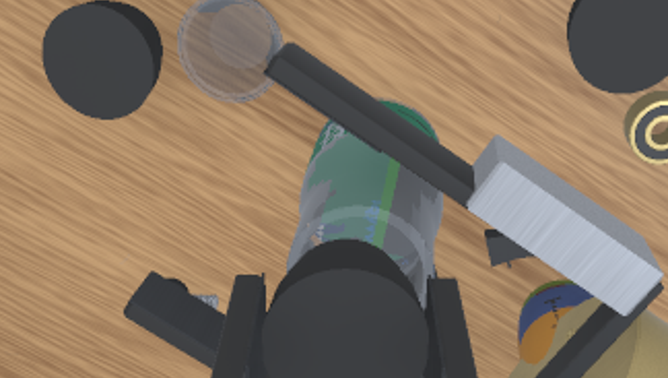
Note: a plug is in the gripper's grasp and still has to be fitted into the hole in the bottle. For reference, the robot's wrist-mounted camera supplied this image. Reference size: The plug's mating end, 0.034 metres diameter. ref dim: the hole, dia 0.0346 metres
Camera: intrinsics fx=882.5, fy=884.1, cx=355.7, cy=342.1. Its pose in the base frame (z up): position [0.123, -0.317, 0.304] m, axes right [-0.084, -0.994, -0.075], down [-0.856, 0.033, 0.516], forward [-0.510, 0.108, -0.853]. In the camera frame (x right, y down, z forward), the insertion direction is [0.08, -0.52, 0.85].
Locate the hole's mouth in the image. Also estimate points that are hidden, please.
[359, 275]

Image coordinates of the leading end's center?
[345, 293]

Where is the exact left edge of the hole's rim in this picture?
[297, 265]

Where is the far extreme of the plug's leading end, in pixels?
[337, 344]

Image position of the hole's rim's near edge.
[370, 217]

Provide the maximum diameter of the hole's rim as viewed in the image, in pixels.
127 px

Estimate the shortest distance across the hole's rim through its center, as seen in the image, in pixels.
113 px

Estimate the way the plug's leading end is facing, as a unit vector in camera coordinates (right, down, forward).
[-0.01, -0.48, 0.88]

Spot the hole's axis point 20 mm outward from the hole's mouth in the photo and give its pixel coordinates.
[354, 311]

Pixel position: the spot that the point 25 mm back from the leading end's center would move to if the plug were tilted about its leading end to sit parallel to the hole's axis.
[335, 348]

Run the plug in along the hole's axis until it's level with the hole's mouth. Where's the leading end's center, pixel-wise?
[354, 243]

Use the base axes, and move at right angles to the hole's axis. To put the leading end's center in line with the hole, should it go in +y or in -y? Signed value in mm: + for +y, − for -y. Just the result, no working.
-0.6

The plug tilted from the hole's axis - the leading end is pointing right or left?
Left

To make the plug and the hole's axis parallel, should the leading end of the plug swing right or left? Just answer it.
Right

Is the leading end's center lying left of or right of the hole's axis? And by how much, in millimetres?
Left, 2.8 mm

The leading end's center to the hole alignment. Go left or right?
Right

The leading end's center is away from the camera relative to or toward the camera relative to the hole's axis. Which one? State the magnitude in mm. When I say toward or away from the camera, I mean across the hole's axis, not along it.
Toward, 9.2 mm

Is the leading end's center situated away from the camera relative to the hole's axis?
No

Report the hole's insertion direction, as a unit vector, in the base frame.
[0.00, 0.00, -1.00]

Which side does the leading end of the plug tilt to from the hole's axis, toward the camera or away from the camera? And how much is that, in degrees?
Away, 3 degrees

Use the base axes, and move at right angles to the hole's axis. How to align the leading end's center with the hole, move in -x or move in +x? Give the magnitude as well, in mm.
-x, 9.6 mm

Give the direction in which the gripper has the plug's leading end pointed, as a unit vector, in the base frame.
[-0.03, 0.08, -1.00]

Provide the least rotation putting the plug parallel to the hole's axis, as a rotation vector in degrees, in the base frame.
[-5, -2, 0]
